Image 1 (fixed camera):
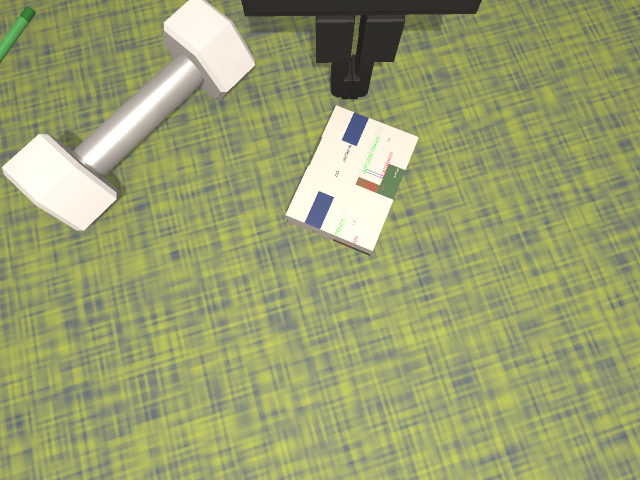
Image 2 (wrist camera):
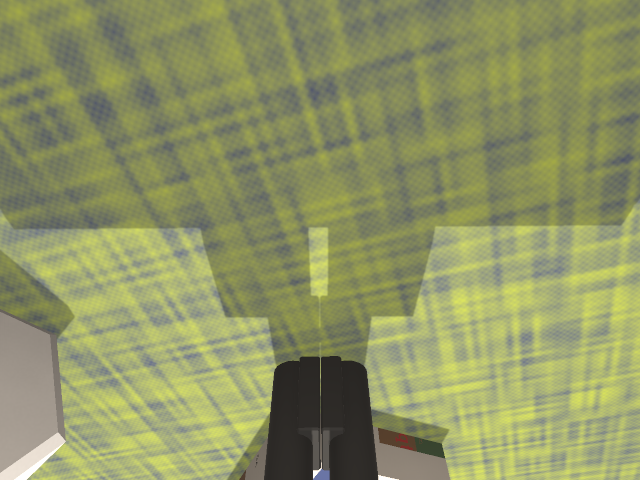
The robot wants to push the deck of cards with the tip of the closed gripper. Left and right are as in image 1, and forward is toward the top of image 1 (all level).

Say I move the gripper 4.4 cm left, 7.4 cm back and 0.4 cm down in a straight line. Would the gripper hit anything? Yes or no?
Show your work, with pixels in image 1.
Path of the gripper's tip: [349, 87] to [291, 179]
Height above the table: 0.5 cm to 0.2 cm
After 1.5 cm, a finger hits the deck of cards at [335, 114].
Answer: Yes
